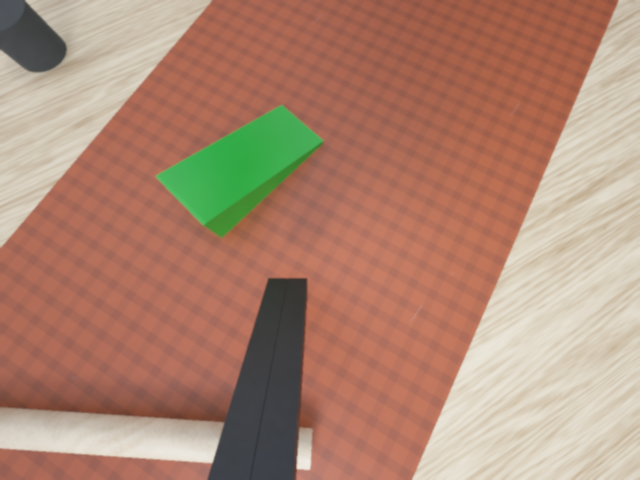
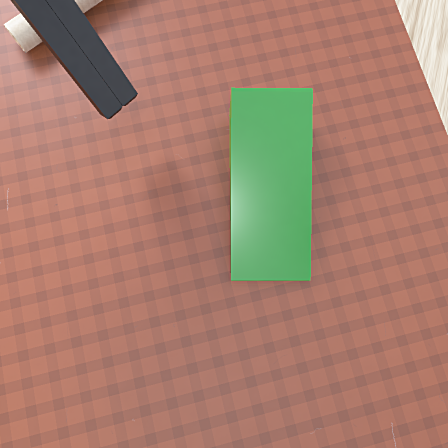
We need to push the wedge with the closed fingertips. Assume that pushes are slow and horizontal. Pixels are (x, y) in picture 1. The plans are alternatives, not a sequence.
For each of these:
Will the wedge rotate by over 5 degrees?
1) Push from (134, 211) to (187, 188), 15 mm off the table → No
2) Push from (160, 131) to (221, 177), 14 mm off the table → Yes
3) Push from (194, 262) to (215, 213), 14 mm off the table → No
